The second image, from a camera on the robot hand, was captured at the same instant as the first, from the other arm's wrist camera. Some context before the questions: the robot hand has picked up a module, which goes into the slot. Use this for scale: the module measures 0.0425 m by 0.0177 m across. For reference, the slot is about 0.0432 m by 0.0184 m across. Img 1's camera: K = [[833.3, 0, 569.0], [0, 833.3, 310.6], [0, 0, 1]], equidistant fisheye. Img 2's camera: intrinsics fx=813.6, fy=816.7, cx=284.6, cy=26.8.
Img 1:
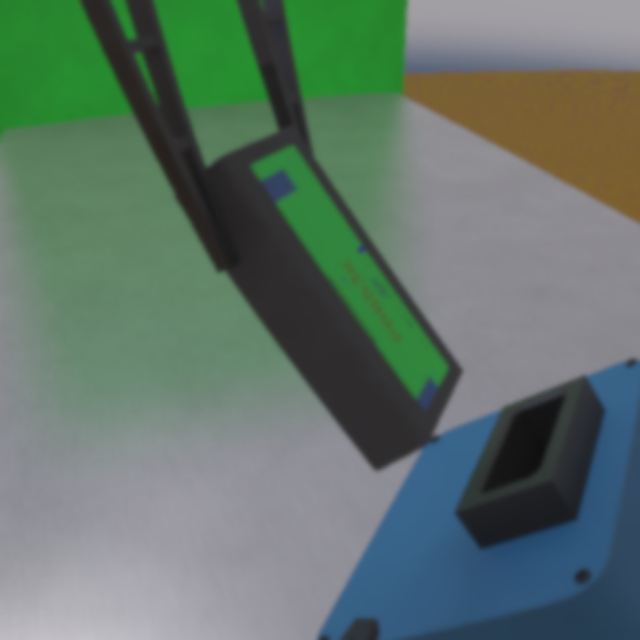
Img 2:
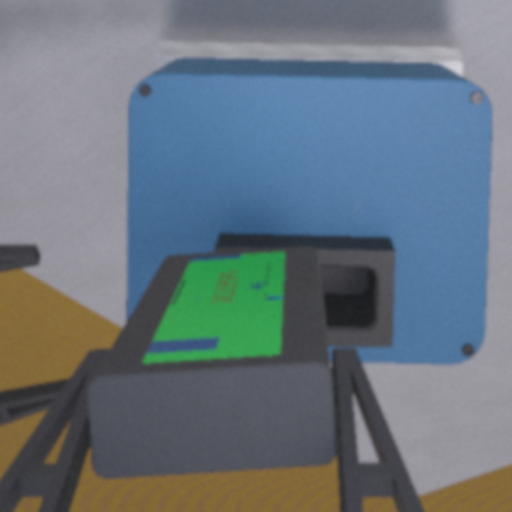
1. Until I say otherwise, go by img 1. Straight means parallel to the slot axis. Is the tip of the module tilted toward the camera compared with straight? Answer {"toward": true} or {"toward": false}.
{"toward": true}
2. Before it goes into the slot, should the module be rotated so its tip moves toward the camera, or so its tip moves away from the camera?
It should be rotated so its tip moves away from the camera.
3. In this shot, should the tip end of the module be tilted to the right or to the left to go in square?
It should be tilted to the left.
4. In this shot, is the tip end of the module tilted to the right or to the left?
It's tilted to the right.
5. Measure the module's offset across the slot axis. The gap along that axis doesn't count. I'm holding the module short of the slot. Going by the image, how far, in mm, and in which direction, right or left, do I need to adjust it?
20.0 mm, right
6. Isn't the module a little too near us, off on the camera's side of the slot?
Yes
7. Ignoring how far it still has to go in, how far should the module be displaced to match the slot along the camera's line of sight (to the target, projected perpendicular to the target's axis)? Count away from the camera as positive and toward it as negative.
+8.2 mm
